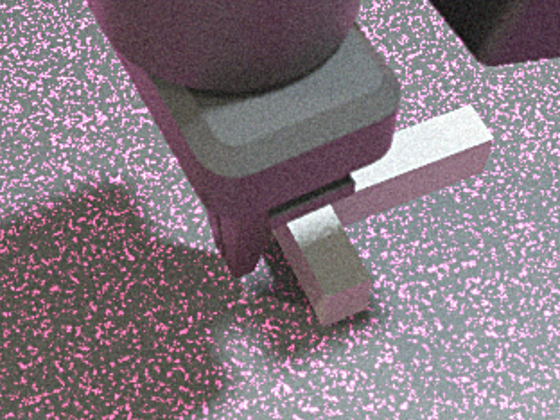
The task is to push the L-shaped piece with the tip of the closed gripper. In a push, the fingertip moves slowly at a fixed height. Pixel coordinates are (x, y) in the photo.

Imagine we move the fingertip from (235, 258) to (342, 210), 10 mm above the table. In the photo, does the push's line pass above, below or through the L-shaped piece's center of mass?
Through it

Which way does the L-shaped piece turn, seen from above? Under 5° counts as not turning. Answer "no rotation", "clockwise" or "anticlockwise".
no rotation
